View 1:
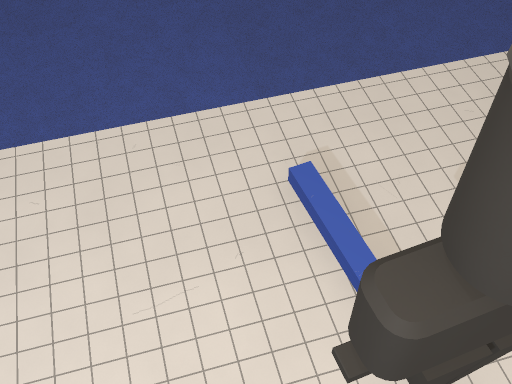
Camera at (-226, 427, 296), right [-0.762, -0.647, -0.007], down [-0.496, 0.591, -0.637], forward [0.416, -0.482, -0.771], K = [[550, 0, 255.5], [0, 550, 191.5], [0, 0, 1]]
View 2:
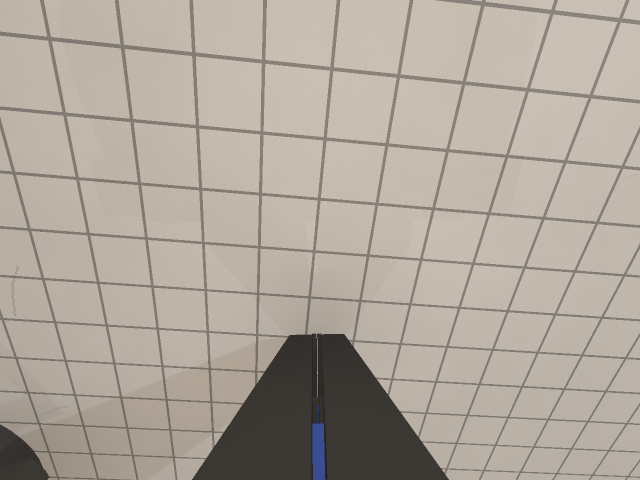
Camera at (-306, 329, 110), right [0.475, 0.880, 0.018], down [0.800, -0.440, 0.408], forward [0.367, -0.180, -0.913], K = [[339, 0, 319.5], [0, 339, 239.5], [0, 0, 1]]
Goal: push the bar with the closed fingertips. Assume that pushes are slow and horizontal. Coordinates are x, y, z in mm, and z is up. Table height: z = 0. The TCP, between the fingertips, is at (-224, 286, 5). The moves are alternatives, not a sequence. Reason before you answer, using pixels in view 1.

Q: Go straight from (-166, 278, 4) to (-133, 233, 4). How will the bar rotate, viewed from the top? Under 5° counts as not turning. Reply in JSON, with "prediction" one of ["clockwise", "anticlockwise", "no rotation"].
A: Center of mass: (343, 239)
Path: (344, 307) to (343, 229)
Looking along the push, its line passes 1 mm right of the center of mass.
The fingertip meets that side 62° from head-on, so it slides along it, and the force ends up right of the center of mass.
That turns it counterclockwise.
Answer: {"prediction": "anticlockwise"}

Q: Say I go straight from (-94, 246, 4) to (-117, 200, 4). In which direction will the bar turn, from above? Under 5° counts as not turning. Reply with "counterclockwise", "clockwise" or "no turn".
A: Center of mass: (343, 239)
Path: (283, 211) to (351, 187)
Looking along the push, its line passes 37 mm left of the center of mass.
Pushing on the left turns it clockwise.
Answer: clockwise

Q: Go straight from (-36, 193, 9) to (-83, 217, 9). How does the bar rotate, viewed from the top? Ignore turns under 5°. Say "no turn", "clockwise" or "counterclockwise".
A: Center of mass: (343, 239)
Path: (266, 125) to (297, 174)
Looking along the push, its line passes 3 mm right of the center of mass.
That leaves almost no lever to turn it.
Answer: no turn
